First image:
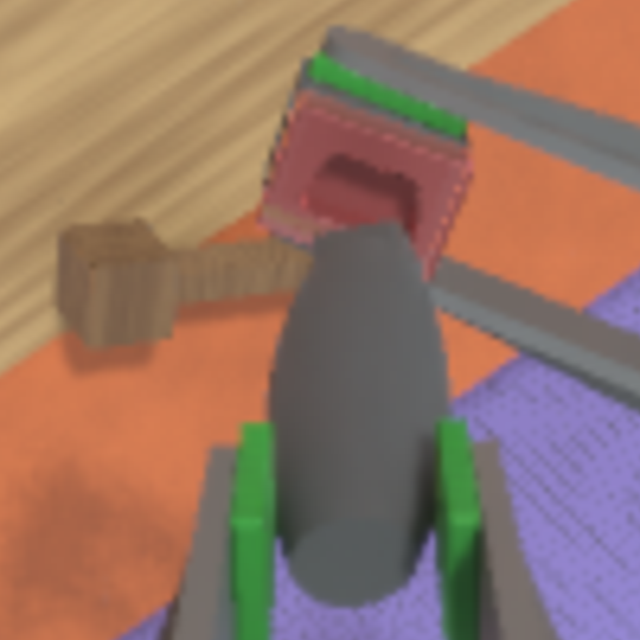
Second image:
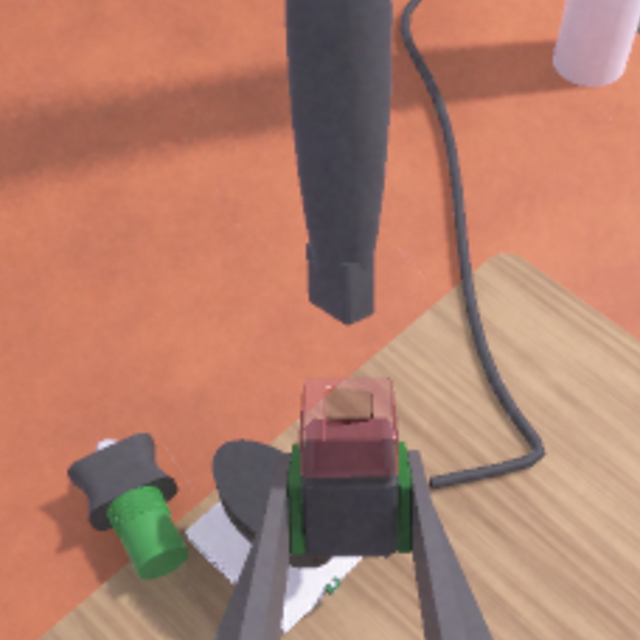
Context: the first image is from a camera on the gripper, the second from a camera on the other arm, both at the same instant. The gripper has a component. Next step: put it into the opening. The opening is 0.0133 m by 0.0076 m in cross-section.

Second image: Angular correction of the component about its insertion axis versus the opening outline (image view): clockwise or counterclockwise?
clockwise

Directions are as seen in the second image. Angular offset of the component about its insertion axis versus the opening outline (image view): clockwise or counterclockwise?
counterclockwise
